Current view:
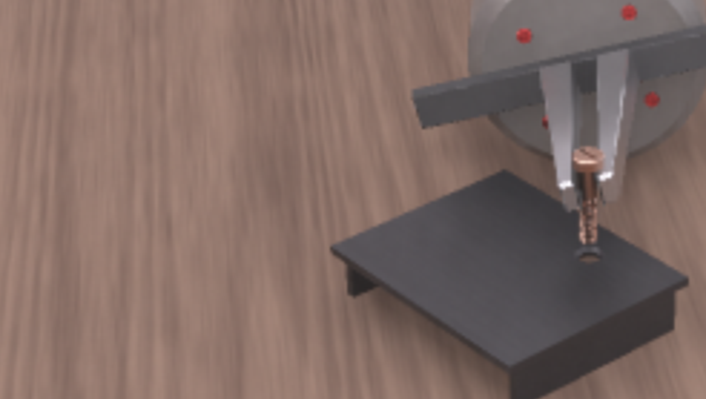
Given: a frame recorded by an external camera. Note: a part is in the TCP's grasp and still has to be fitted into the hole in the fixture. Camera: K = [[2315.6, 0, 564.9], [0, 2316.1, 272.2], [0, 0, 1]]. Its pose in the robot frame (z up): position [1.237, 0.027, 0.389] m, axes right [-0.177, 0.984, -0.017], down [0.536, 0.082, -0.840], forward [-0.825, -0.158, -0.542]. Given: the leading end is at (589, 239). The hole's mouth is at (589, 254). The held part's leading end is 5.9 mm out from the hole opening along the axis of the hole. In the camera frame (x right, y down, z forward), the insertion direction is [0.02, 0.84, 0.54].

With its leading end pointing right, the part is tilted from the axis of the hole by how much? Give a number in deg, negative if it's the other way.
0
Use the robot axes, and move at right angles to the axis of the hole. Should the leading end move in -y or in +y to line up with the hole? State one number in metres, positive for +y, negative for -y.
0.000
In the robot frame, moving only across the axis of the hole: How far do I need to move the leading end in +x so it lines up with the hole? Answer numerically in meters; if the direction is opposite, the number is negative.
-0.001
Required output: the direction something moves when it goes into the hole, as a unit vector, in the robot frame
[0.00, 0.00, -1.00]
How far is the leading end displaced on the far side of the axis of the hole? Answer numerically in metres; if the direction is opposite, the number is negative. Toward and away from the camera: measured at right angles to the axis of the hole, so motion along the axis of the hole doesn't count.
-0.001
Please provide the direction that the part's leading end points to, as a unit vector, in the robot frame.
[0.00, 0.00, -1.00]
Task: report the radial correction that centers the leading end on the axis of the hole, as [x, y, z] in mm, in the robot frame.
[-1.0, -0.2, 0.0]
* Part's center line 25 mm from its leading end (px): (588, 166)
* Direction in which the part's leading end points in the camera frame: [0.02, 0.84, 0.54]
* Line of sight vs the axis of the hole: 58°
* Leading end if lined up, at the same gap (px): (589, 237)
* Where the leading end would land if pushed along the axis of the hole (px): (589, 256)
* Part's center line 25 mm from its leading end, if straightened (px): (588, 166)
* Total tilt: 0°
